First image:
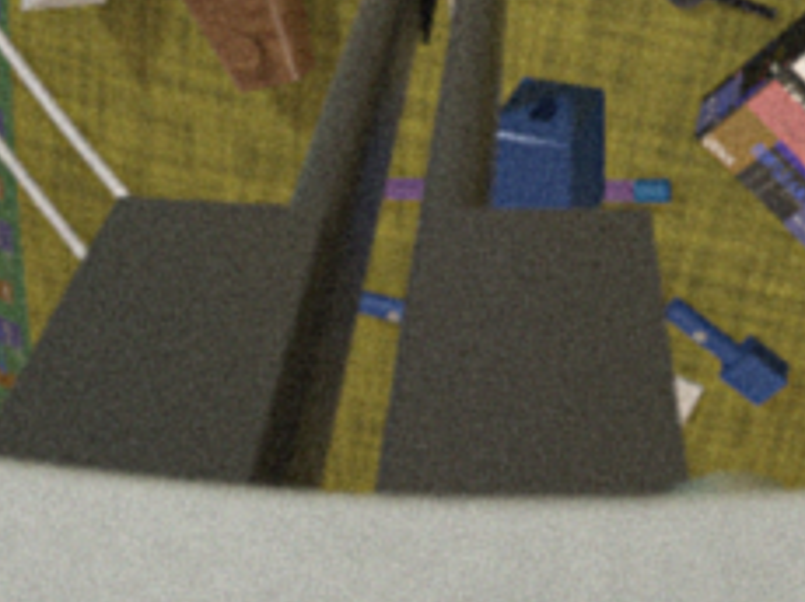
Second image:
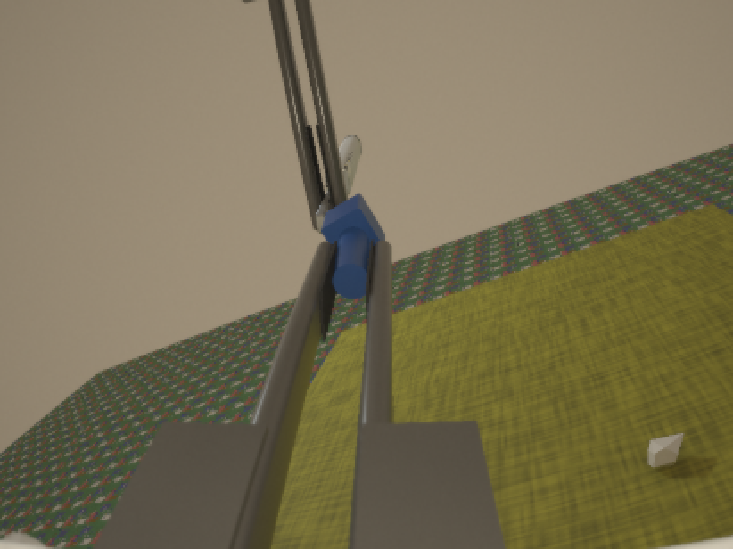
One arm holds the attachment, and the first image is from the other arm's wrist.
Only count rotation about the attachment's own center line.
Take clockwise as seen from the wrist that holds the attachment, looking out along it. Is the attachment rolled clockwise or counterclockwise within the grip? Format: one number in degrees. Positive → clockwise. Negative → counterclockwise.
-28.5
